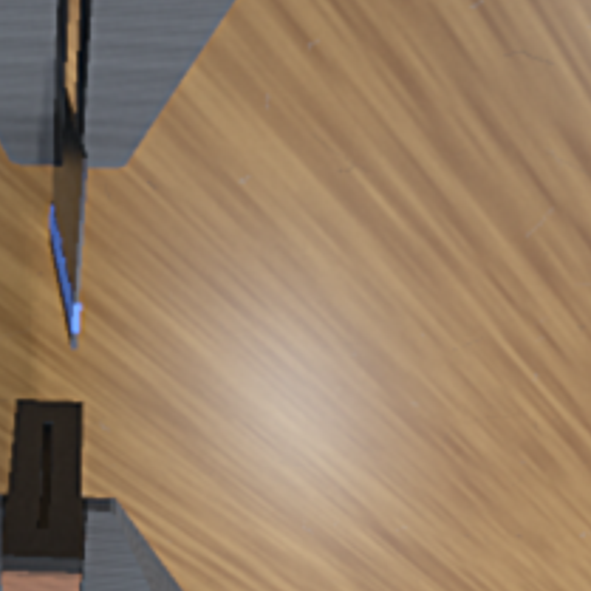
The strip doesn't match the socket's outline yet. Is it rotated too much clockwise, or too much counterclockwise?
It's rotated too much counterclockwise.

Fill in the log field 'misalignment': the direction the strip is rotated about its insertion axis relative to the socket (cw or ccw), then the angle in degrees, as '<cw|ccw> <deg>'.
ccw 10

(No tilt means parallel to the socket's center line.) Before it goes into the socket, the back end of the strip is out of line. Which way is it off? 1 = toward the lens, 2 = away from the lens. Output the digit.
1

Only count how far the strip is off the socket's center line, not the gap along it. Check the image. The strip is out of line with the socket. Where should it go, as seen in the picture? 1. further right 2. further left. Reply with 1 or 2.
2

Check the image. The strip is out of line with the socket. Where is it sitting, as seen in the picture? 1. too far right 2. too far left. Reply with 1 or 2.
1

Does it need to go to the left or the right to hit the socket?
left

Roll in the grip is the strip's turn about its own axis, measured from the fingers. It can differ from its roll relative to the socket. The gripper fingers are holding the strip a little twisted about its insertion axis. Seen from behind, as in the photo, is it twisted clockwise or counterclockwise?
Counterclockwise
